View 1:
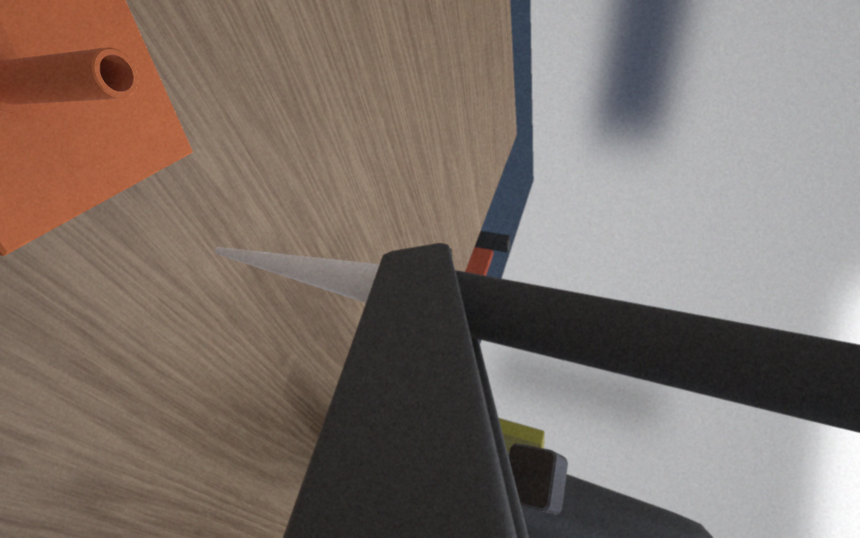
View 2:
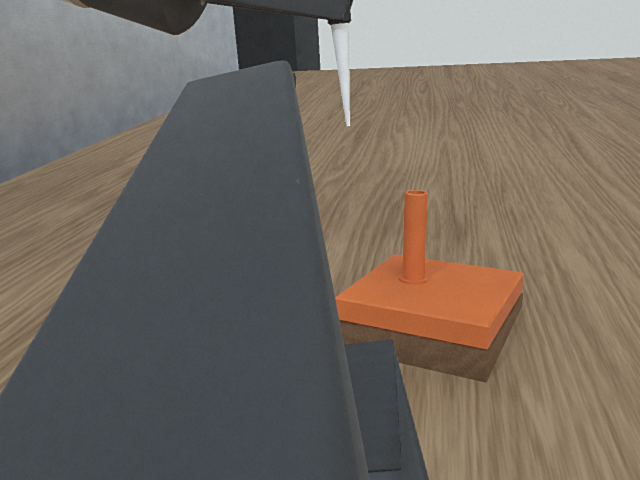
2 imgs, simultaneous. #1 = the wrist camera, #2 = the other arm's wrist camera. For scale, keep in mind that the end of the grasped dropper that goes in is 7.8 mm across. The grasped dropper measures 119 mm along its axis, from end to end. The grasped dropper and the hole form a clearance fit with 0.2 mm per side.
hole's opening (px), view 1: (117, 73)
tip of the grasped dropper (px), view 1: (218, 250)
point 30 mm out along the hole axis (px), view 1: (210, 64)
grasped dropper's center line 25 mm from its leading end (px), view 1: (308, 270)
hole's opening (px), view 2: (416, 192)
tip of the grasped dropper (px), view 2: (348, 126)
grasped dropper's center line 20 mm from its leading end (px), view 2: (344, 80)
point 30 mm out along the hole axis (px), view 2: (418, 130)
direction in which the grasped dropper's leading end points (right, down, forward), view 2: [0.10, 0.96, 0.26]
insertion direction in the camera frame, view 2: [0.01, 0.96, 0.28]
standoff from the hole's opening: 34 mm
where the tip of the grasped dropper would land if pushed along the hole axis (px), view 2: (348, 201)
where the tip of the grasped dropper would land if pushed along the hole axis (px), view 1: (112, 238)
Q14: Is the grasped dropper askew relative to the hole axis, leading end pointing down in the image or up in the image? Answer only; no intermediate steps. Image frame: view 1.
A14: up
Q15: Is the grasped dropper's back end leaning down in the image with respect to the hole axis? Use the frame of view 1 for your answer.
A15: yes
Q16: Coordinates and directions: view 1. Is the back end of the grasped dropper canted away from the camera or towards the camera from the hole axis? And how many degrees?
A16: 4 degrees towards
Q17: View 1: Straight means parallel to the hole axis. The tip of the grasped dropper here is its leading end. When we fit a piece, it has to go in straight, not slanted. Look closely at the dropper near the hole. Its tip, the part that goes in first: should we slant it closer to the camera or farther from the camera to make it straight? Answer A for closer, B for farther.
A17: A
